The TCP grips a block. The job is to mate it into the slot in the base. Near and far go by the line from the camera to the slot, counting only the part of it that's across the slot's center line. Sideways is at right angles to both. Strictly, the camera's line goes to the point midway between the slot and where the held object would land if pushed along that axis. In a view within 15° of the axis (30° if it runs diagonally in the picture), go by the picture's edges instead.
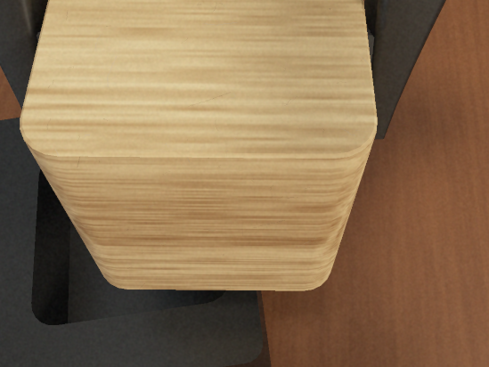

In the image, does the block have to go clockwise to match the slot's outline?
No.
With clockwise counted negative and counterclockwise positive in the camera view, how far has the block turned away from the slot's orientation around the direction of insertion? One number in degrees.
-7°
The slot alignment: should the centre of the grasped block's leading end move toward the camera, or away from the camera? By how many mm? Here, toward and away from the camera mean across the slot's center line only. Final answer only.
14 mm away
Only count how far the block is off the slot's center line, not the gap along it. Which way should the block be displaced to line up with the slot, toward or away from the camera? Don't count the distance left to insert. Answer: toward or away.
away
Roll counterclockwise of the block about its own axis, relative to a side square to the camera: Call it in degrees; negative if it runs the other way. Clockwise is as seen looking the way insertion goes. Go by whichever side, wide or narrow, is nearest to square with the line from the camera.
-6
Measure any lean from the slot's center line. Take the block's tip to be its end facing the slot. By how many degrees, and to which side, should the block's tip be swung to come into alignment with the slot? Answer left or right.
6 degrees, right
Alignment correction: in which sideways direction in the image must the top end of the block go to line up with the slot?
Left
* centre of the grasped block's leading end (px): (219, 188)
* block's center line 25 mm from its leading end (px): (214, 129)
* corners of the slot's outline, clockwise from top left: (40, 155), (215, 128), (233, 299), (29, 329)
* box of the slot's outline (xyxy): [29, 128, 233, 329]
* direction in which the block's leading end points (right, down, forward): [0.00, 0.48, 0.88]
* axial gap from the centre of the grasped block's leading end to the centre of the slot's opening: 20 mm
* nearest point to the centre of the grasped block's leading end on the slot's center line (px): (107, 188)
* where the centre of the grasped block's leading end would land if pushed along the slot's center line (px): (229, 222)
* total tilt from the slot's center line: 6 degrees
